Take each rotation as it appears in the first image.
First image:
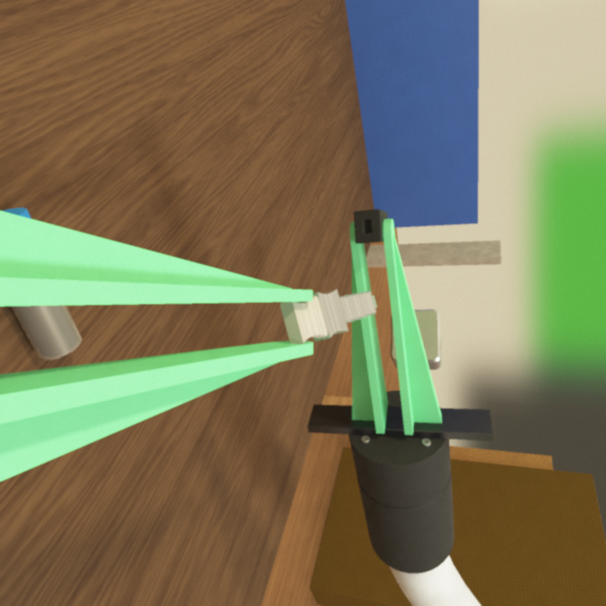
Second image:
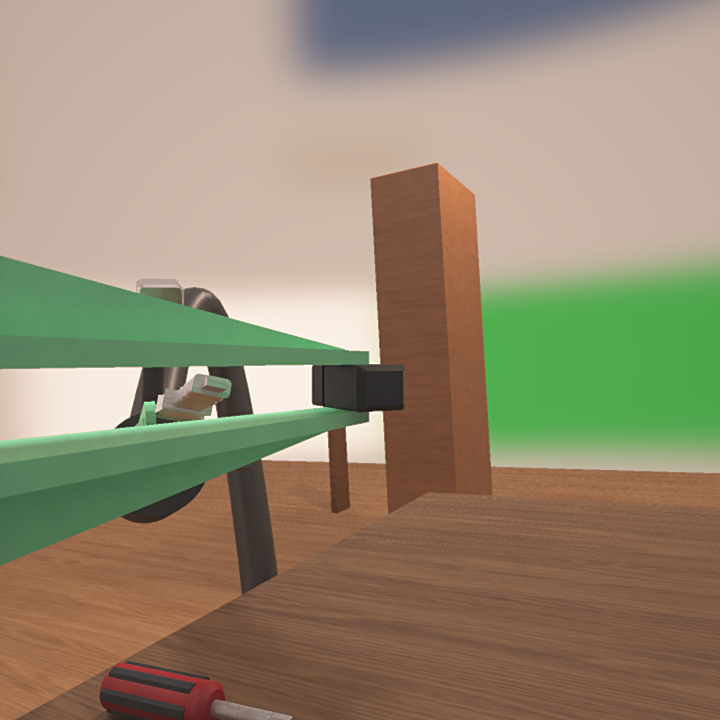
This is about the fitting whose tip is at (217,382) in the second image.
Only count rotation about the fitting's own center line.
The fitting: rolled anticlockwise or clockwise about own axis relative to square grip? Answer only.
anticlockwise
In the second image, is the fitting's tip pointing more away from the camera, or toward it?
toward
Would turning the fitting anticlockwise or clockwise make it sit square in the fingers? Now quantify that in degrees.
clockwise, 14°
